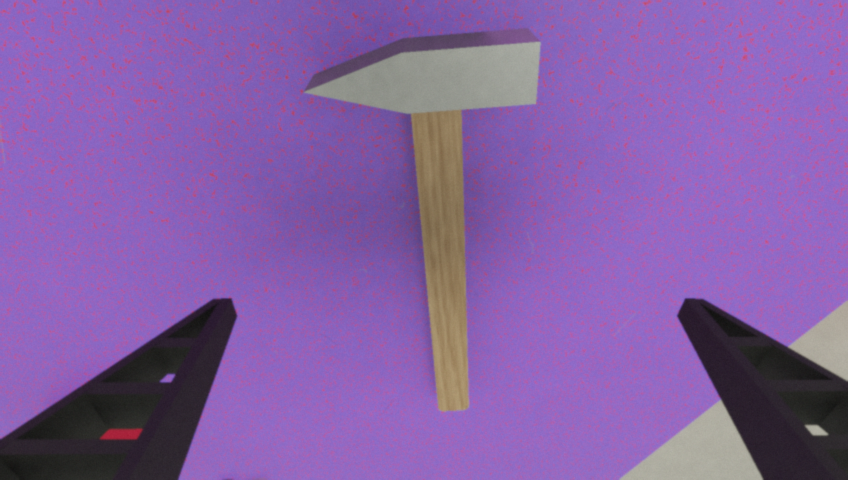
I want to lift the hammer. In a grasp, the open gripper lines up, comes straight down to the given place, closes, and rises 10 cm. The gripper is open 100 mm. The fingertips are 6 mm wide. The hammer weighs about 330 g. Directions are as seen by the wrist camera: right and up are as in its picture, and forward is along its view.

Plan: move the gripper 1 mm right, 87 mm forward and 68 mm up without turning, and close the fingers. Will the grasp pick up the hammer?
Yes.

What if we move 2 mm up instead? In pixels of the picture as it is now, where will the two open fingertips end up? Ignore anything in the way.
[234, 298] and [680, 298]

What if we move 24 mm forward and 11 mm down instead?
[269, 336] and [631, 335]

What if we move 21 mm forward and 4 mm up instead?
[266, 281] and [638, 281]

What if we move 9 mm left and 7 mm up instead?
[194, 277] and [640, 278]
